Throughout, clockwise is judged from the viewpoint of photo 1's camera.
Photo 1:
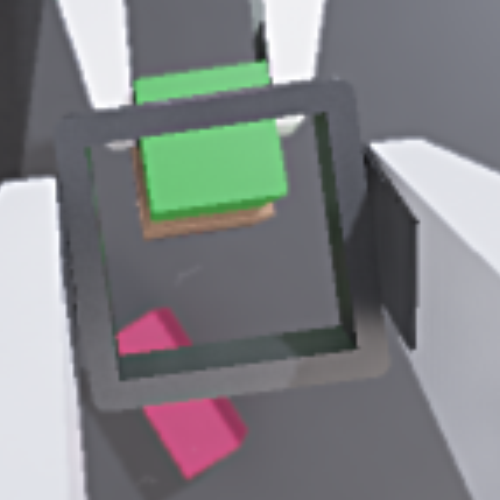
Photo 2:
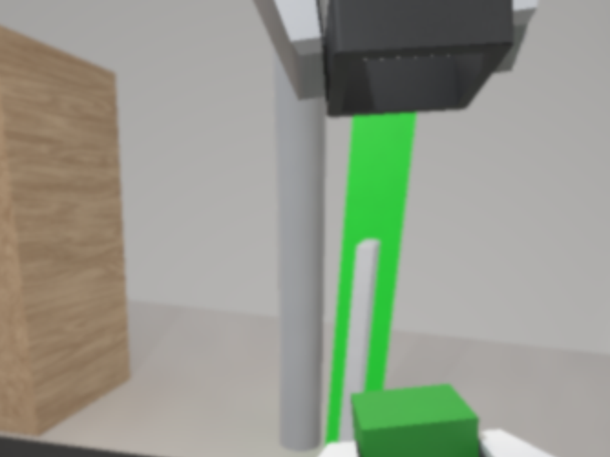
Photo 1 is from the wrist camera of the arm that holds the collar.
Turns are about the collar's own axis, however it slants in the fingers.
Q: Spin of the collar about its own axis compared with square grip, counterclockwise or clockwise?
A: Counterclockwise

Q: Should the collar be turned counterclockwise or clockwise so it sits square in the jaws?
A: Clockwise
